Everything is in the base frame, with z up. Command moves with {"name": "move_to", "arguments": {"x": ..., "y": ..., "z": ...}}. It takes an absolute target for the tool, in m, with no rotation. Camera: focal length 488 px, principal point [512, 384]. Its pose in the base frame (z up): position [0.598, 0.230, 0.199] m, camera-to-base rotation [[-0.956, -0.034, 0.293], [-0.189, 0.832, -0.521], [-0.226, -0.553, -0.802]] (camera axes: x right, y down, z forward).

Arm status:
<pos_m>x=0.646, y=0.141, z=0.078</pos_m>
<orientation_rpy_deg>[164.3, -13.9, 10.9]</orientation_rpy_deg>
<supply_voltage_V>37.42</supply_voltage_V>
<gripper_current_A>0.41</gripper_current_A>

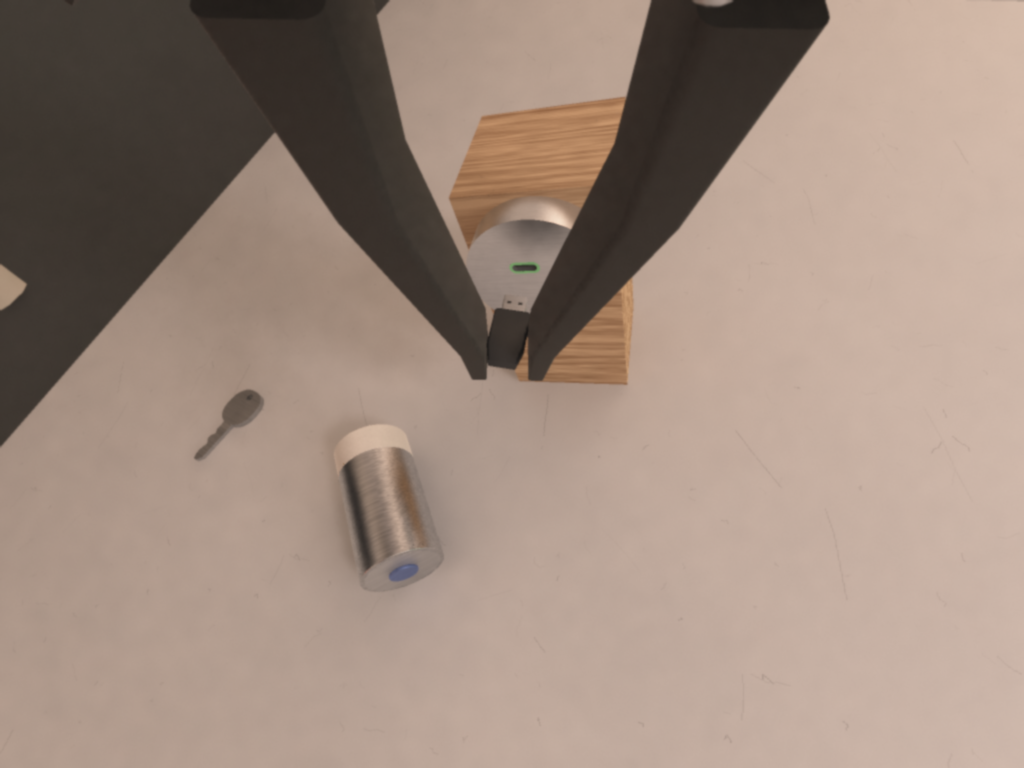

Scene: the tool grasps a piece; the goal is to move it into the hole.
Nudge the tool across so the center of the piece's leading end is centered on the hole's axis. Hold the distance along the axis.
{"name": "move_to", "arguments": {"x": 0.645, "y": 0.141, "z": 0.080}}
